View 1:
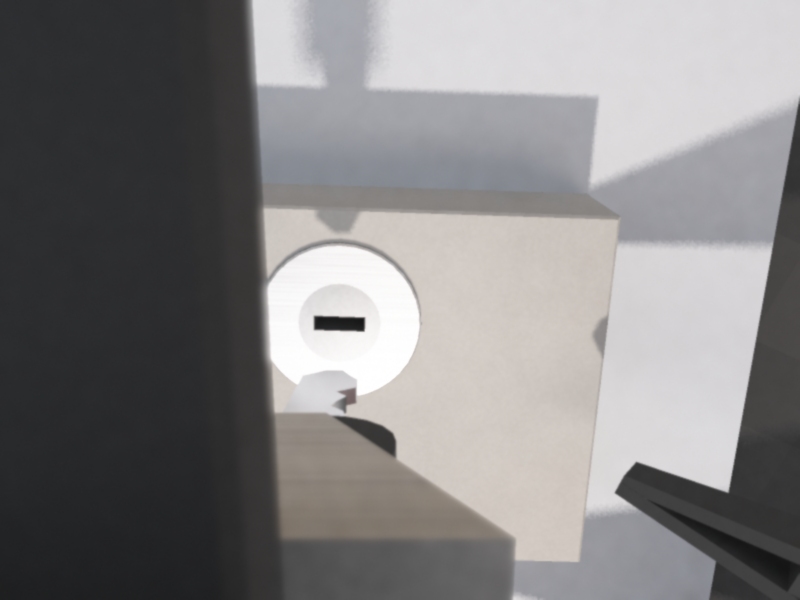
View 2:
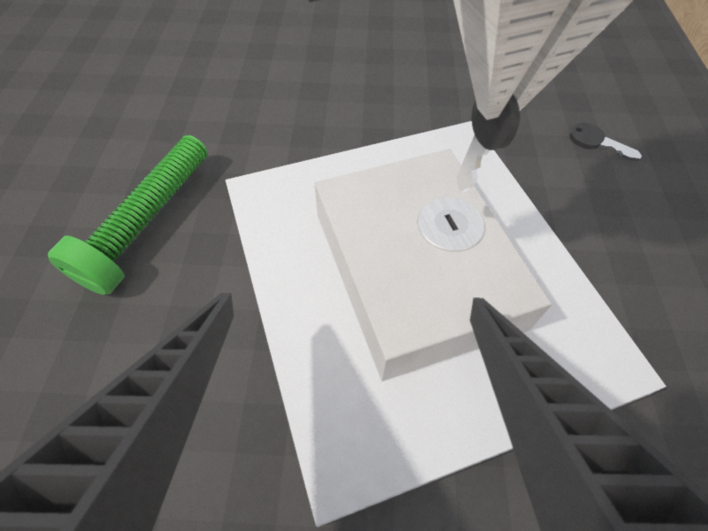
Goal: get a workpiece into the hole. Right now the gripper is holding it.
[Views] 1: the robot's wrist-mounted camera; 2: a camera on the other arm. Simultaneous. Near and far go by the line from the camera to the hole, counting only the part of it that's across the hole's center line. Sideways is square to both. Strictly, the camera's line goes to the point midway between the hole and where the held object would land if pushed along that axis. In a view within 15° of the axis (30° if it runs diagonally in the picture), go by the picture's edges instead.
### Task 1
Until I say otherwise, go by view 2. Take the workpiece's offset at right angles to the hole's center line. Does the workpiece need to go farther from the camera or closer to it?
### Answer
Farther from the camera, by 1.3 mm.
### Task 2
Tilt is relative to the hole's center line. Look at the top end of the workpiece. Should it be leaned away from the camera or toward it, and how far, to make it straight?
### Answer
Toward the camera, 5 degrees
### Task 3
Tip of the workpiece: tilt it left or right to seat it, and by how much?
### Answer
Right by 5°
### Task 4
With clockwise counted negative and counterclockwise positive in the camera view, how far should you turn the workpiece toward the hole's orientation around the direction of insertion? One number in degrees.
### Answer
-2°
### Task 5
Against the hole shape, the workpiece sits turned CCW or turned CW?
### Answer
CCW
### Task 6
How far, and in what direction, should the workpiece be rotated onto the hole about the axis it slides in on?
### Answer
2 degrees clockwise
